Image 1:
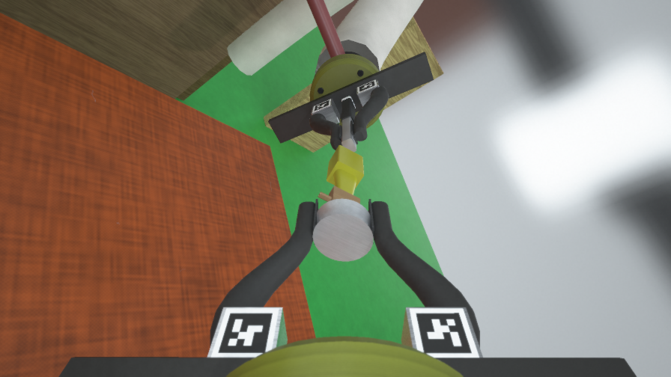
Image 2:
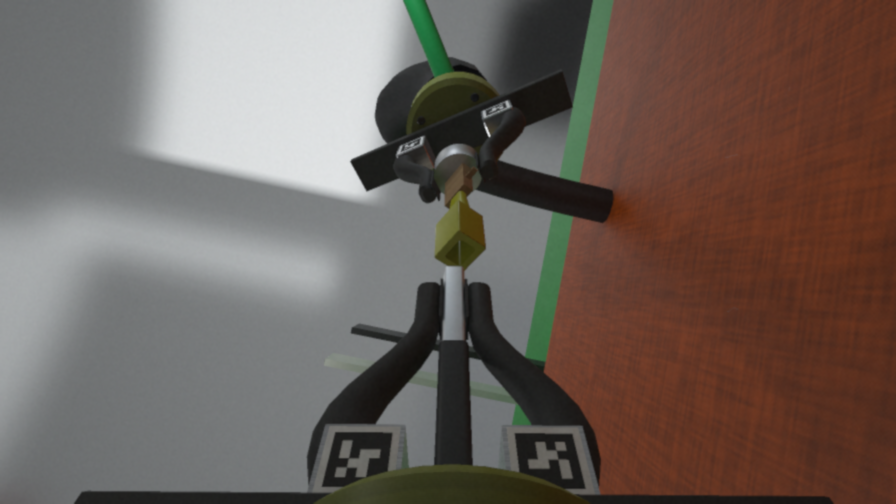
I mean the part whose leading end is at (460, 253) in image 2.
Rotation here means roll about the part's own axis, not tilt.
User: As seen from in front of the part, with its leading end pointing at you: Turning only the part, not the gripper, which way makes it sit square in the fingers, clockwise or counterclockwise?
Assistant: Clockwise

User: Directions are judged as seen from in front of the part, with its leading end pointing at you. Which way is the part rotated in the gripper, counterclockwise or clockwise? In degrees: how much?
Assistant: Counterclockwise, 29.6°

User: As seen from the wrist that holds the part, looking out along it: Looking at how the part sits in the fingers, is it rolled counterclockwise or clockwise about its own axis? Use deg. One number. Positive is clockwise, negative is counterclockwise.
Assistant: 29.6

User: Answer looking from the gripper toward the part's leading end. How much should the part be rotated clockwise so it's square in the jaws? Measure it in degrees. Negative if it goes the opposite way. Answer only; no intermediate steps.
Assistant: -29.6

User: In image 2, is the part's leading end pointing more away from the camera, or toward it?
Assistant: Toward
